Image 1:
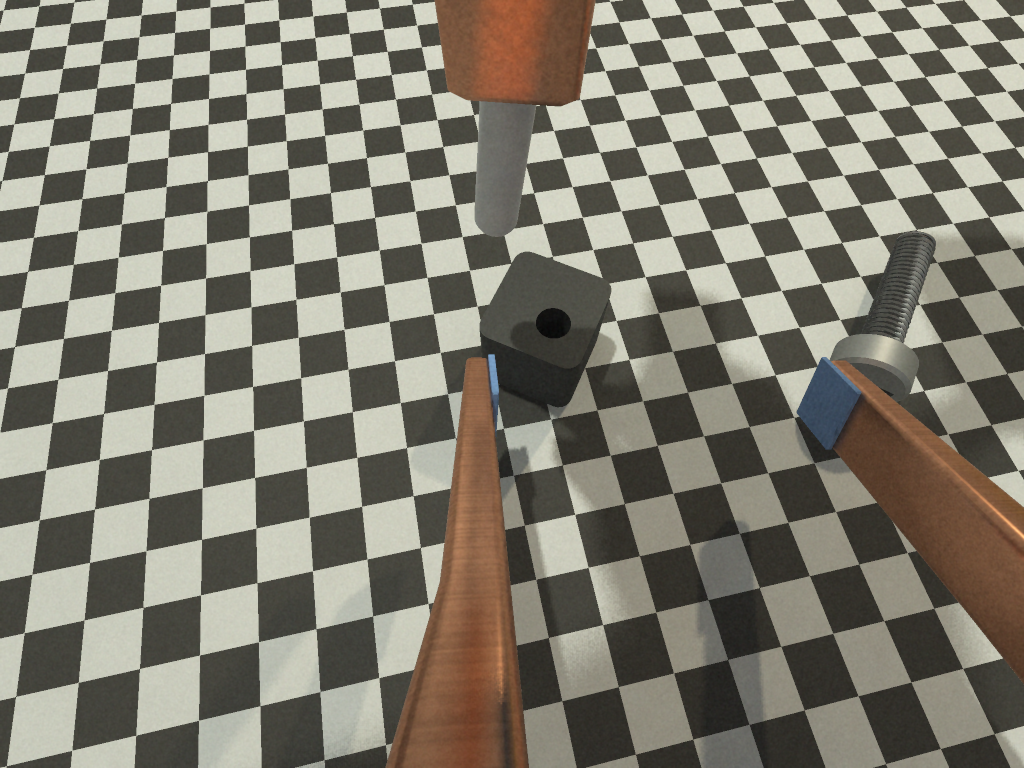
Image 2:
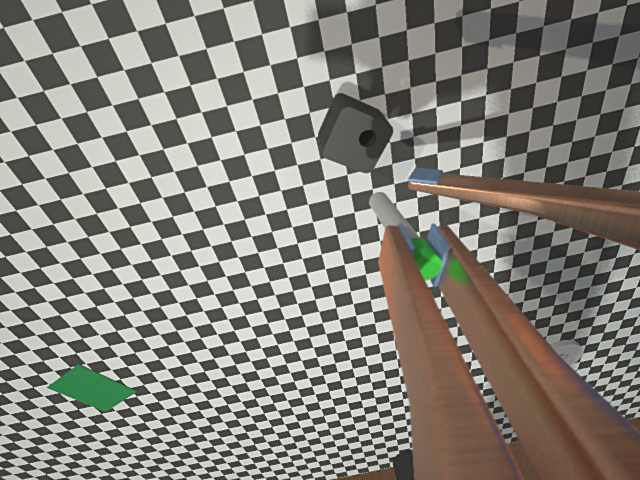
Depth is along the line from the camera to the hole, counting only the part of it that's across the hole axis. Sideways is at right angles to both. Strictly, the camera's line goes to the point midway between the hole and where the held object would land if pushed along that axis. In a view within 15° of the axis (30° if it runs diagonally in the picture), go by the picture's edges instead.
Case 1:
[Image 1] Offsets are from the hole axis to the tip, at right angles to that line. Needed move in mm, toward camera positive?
1.2 mm
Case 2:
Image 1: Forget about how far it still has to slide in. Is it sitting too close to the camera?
No
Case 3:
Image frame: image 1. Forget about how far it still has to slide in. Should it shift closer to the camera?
Yes
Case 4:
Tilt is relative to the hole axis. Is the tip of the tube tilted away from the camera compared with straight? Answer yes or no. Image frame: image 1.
yes
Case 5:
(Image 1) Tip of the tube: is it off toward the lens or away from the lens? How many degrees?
Away from the lens, 3°
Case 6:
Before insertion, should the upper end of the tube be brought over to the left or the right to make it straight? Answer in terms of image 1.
left
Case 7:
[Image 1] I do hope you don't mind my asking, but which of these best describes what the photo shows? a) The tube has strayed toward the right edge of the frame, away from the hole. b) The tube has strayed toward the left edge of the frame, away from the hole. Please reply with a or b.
b
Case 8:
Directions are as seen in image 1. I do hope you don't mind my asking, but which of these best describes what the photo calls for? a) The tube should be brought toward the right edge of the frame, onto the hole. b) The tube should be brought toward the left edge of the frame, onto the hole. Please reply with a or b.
a
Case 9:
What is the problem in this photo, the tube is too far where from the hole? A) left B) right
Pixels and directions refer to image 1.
A
